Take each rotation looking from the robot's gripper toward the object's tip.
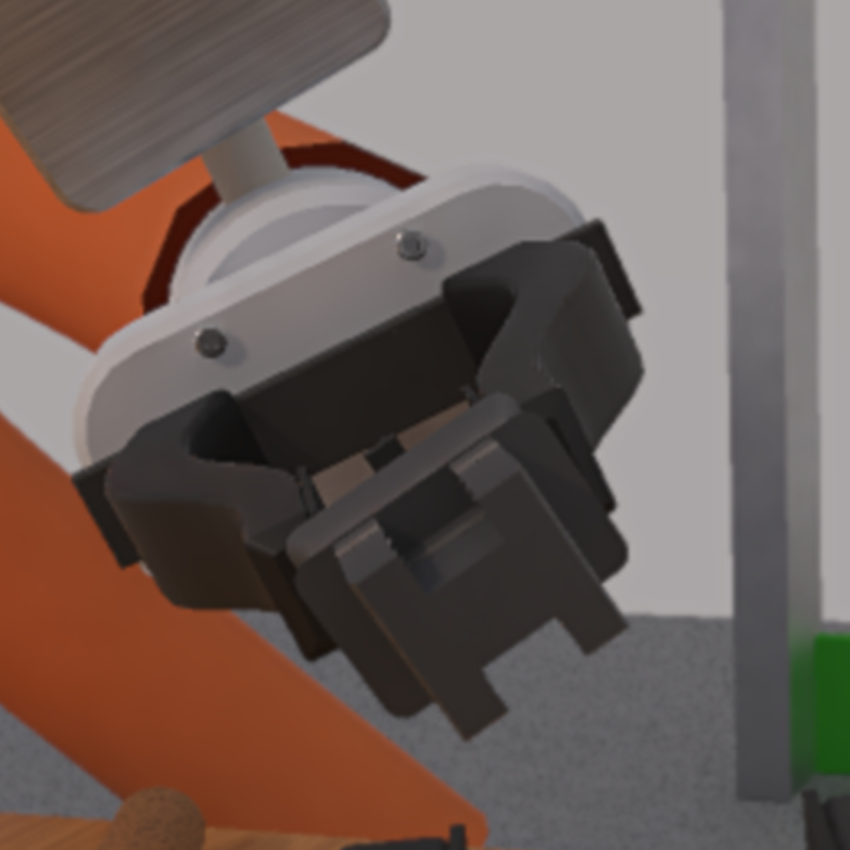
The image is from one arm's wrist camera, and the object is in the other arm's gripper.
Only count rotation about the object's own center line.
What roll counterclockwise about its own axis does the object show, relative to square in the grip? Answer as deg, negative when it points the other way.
-8

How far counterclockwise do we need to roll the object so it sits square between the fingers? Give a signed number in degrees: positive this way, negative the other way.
8
